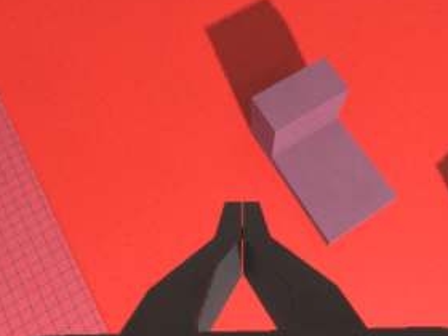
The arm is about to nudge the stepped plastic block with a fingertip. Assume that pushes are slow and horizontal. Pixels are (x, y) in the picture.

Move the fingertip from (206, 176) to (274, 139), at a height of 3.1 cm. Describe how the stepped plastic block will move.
It slides along with almost no turn.
